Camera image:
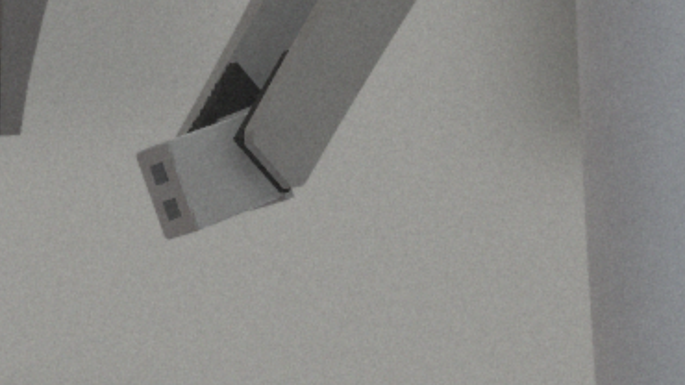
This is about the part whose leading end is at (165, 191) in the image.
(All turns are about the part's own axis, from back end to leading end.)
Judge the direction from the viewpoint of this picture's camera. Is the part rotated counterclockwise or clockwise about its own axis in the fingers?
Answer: counterclockwise

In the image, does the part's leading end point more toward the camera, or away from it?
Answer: toward
